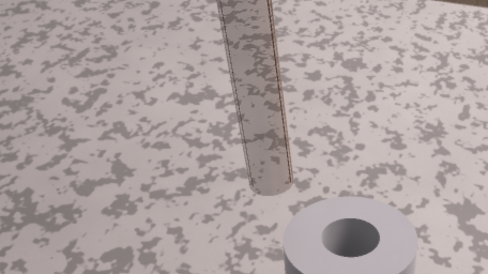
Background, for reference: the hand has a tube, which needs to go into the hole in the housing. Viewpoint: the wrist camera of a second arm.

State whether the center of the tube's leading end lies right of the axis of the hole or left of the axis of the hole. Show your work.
Tip at [271, 182], hole at [350, 236]
Gap along the axis ≈ 3.2 mm
Pushed straight in, it lands at [273, 202]
Its miss has a component of 75.8 px left
Scale that way ≈ 8.0 px/mm
Offset = 75.8 / 8.0 = 9.5 mm
Answer: Left

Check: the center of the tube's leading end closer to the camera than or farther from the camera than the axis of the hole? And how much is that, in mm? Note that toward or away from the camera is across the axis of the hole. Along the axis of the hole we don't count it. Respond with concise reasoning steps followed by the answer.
Tip at [271, 182], hole at [350, 236]
Gap along the axis ≈ 3.2 mm
Pushed straight in, it lands at [273, 202]
Its miss has a component of 38.0 px farther from the camera
Scale that way ≈ 5.07 px/mm
Offset = 38.0 / 5.07 = 7.5 mm
Answer: 7.5 mm farther

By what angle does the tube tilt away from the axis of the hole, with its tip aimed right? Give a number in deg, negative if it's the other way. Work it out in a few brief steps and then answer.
Tip at [271, 182]
20 mm back along its center line: [249, 33]
If it were straight, that would be at [259, 31]
The difference has a component of 10.1 px left
At about 9.4 px/mm, that's 10.1 / 9.4 = 1.1 mm
Its rear end leans asin(1.1 / 20) = 3° that way, so its tip points right
Answer: 3

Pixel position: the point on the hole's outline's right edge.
[379, 235]

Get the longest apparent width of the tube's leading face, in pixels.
44

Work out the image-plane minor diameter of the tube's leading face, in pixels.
26

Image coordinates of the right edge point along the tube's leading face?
[293, 180]

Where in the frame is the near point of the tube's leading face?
[270, 195]
